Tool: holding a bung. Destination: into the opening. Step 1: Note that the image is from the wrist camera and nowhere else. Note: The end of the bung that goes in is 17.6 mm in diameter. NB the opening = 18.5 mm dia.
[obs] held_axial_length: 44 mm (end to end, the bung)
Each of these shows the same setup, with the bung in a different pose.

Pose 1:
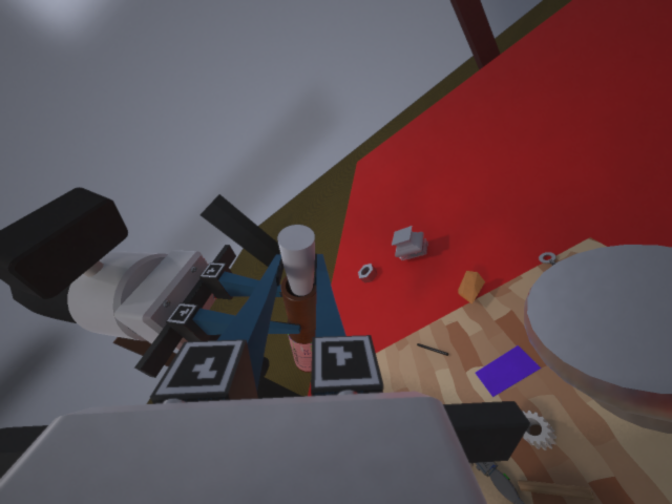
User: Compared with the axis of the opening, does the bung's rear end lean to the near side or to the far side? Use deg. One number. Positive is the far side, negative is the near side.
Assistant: 0
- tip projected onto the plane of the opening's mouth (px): (302, 286)

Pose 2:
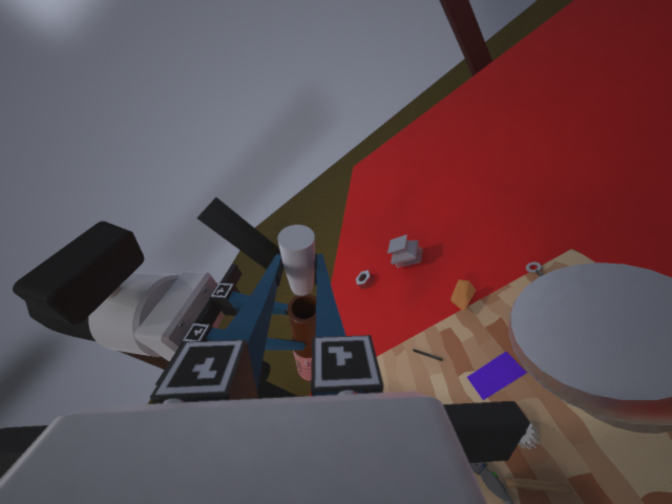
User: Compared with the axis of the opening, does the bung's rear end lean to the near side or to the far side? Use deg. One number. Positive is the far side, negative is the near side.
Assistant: 0
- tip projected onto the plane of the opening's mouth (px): (304, 307)
